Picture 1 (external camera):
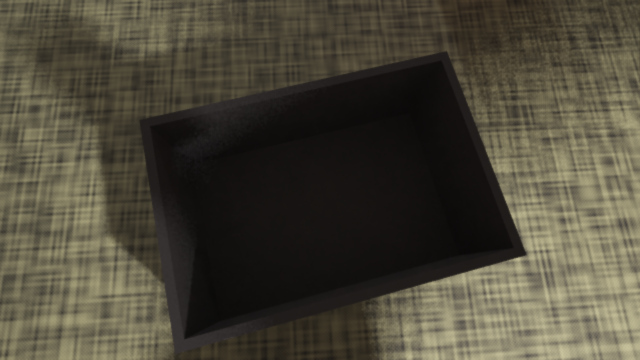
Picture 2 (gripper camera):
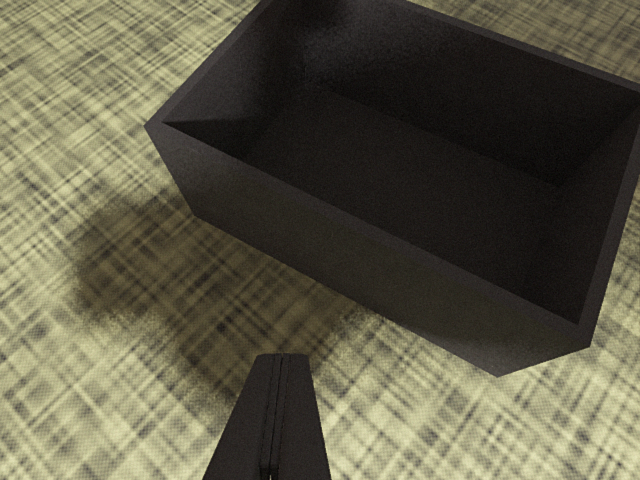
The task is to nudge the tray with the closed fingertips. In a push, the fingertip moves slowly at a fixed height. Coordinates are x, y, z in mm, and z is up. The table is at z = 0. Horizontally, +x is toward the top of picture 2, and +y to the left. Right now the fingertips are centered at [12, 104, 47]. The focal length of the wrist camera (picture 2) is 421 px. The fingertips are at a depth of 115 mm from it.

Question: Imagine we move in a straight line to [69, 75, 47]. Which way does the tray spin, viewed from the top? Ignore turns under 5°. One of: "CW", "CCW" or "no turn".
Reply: no turn

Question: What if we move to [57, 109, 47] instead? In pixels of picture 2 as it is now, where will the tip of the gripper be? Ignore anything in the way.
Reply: [274, 213]

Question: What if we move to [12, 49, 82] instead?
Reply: [546, 329]

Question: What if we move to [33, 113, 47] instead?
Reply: [255, 283]

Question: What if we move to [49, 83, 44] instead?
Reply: [354, 238]

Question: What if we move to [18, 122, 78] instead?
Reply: [188, 303]
